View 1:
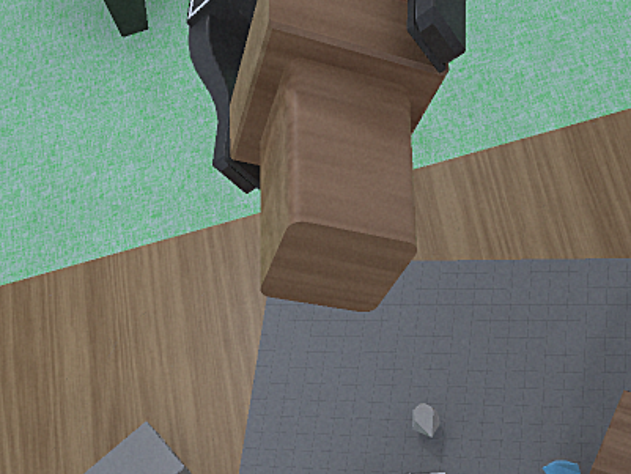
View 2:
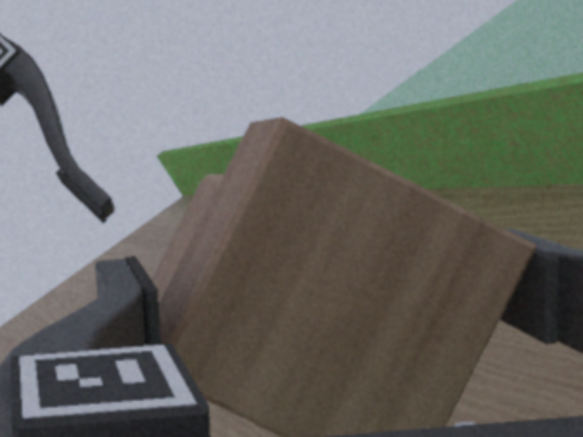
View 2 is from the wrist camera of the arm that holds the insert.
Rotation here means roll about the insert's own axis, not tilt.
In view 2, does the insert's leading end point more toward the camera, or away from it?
away
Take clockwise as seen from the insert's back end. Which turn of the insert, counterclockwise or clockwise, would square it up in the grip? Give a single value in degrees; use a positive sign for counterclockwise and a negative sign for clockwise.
31
